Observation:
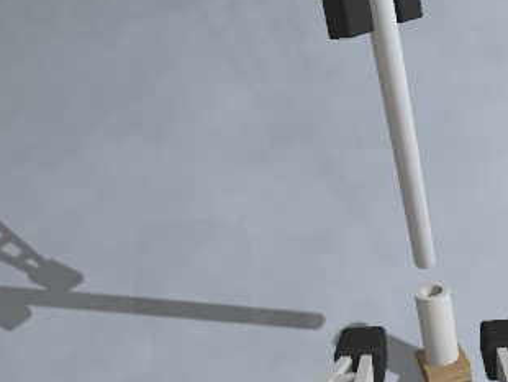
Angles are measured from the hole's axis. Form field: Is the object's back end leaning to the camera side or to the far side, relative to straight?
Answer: The back end leans 22.8° to the camera side.
